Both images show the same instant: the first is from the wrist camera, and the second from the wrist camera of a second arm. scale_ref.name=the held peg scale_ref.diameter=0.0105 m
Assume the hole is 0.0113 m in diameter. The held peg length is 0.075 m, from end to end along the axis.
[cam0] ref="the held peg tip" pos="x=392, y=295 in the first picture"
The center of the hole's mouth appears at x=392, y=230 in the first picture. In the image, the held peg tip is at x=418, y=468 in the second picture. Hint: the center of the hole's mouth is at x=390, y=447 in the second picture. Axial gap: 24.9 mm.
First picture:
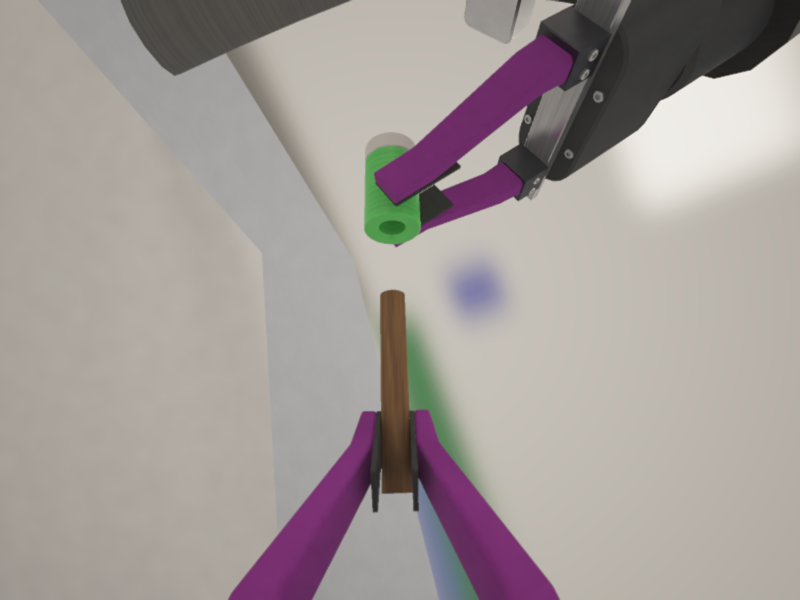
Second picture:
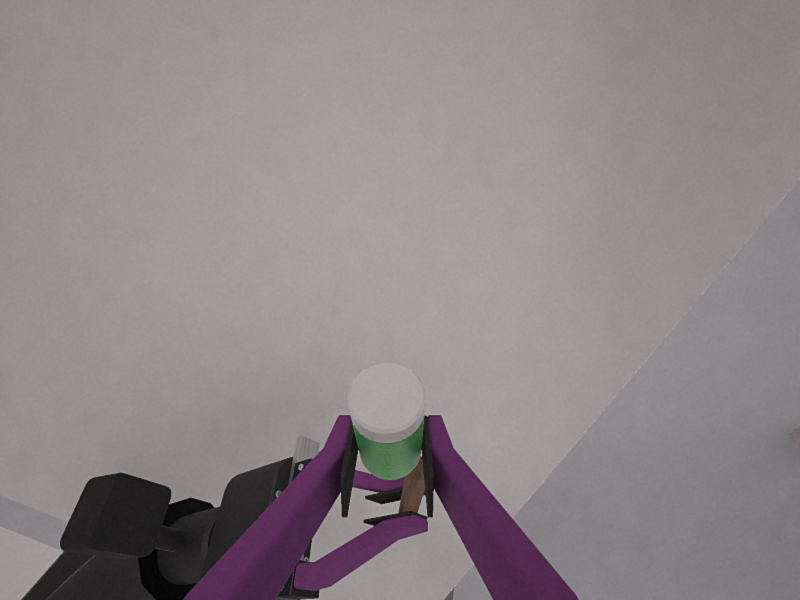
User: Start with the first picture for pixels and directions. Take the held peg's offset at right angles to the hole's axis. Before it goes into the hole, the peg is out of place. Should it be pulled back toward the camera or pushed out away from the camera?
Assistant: Pulled back
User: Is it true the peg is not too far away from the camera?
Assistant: No
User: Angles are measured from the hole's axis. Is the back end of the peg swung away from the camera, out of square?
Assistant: No
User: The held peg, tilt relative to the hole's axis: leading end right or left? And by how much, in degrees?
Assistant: 0 deg
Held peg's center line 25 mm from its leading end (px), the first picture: x=393, y=352
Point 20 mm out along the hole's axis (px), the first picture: x=393, y=272
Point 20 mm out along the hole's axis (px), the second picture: x=391, y=465
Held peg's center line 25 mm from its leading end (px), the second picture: x=414, y=486
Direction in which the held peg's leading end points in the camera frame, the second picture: [0.05, -0.66, -0.75]
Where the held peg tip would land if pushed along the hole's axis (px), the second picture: x=420, y=446
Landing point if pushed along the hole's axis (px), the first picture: x=391, y=244
